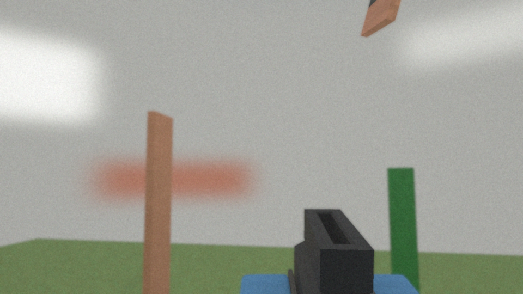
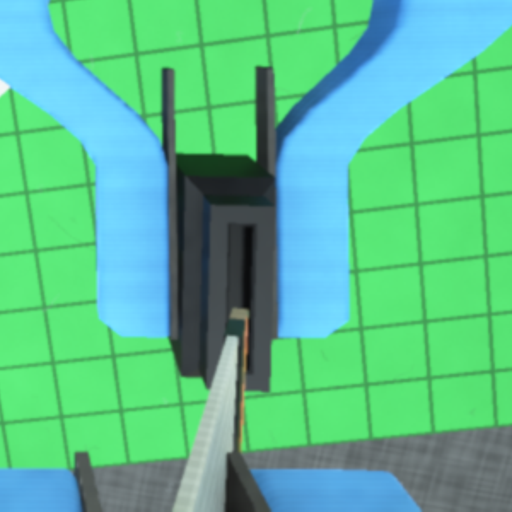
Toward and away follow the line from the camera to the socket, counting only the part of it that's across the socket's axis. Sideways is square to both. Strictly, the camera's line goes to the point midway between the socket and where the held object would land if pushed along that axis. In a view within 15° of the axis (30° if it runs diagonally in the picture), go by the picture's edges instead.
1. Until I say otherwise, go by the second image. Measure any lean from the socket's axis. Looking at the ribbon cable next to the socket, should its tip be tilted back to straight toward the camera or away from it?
Its tip should be tilted back toward the camera.
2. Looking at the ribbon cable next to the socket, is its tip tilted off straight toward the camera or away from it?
Its tip is tilted off away from the camera.
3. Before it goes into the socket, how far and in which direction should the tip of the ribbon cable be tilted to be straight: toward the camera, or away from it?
13° toward the camera
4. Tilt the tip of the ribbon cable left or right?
Left
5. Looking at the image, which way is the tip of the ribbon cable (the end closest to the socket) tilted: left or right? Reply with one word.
right
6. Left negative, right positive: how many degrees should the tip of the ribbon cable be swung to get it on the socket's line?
-8°
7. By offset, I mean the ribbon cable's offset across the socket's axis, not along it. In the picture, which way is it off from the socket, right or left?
left
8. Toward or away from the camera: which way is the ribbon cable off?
Toward the camera
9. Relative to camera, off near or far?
Near
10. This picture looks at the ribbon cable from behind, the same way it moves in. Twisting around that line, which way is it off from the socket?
Clockwise.
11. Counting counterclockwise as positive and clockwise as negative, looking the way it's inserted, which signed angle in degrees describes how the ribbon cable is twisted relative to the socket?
-2°
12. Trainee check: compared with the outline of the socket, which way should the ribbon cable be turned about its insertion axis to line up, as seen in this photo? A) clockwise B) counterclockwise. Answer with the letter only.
B
